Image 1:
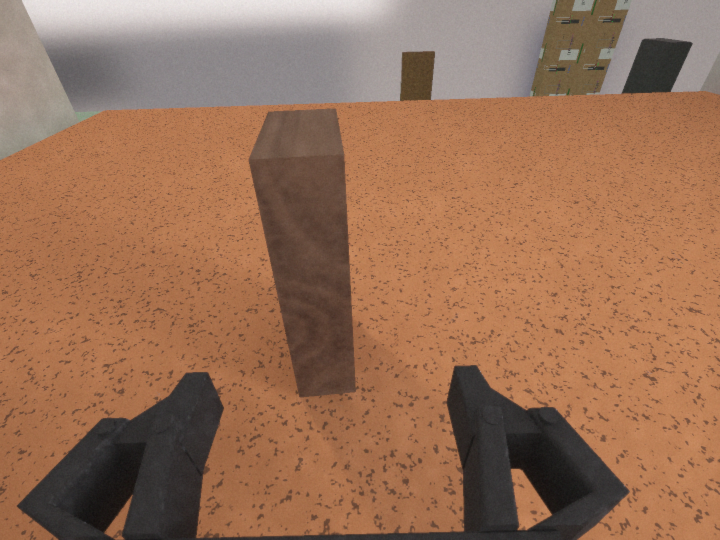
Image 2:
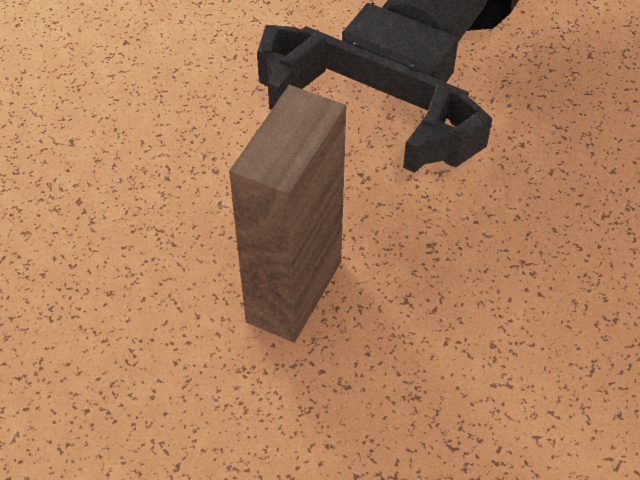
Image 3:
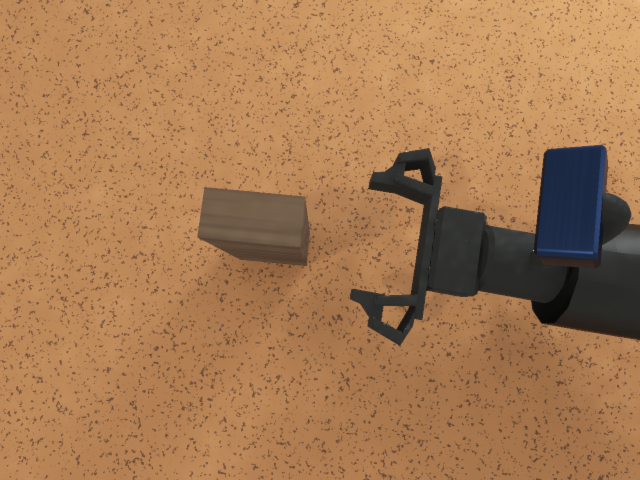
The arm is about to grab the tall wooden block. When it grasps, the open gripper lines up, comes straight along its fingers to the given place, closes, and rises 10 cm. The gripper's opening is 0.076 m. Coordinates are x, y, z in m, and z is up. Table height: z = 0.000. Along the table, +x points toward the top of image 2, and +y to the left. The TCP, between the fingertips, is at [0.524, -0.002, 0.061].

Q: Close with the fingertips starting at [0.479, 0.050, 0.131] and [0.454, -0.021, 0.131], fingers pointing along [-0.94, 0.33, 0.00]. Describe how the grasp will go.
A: It's held firmly, and lifts cleanly.
